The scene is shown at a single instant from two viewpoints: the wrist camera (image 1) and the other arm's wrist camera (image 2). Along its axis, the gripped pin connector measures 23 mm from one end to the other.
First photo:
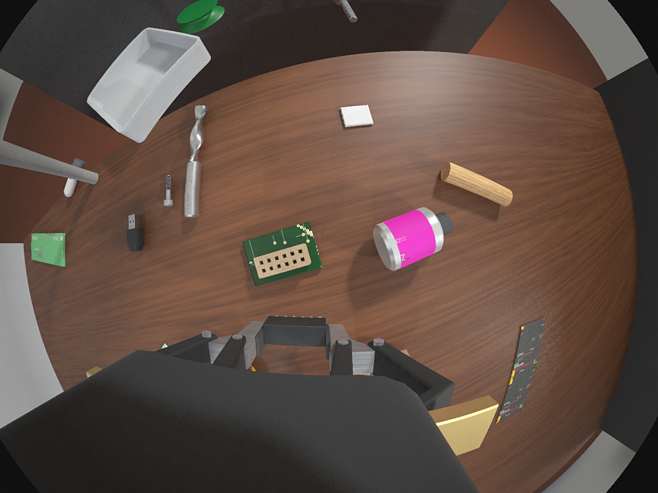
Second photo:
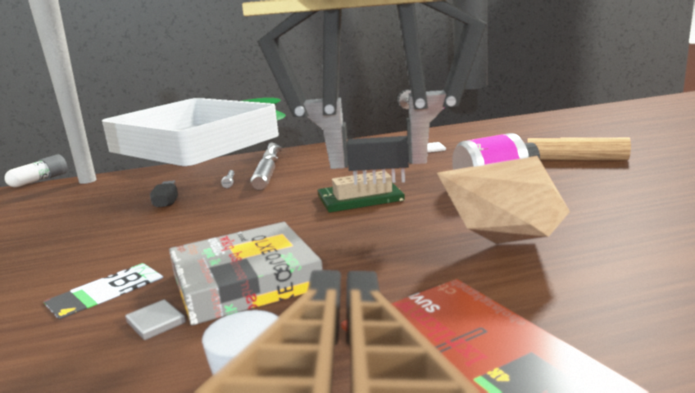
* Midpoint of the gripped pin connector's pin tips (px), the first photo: (298, 321)
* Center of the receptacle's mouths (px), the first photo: (281, 261)
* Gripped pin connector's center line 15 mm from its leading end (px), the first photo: (295, 330)
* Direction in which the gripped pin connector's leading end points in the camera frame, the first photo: [-0.01, -0.01, 1.00]
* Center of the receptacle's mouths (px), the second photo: (361, 177)
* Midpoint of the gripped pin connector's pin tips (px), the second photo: (379, 181)
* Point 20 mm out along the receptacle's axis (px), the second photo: (359, 145)
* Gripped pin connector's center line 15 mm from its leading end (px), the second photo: (377, 154)
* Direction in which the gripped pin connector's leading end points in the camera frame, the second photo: [0.07, 0.94, 0.34]
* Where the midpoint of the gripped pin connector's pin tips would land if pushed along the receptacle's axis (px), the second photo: (380, 196)
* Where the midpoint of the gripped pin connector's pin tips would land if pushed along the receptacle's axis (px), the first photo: (299, 317)
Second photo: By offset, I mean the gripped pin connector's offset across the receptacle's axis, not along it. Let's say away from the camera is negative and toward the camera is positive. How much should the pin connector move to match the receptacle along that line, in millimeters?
-35.4 mm
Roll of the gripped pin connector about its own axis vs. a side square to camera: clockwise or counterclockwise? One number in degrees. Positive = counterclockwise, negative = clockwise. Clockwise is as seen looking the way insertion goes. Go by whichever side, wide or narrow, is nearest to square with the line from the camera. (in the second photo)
-1
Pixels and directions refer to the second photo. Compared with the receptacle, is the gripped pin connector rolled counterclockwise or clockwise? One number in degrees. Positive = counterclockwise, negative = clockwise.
-17
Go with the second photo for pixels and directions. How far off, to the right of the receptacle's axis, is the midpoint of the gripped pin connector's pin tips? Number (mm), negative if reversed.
10.0
